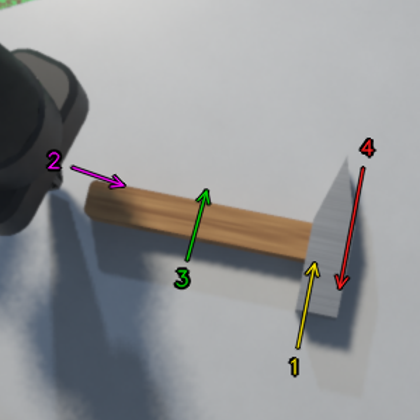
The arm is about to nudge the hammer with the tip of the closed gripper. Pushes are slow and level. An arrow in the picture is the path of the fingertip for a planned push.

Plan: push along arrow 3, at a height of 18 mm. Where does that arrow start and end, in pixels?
From [187, 260] to [206, 191]

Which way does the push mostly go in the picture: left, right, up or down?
up

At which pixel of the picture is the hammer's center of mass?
[316, 249]

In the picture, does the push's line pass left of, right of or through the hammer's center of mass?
Left of it

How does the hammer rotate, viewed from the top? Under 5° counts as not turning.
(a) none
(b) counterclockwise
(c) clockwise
c
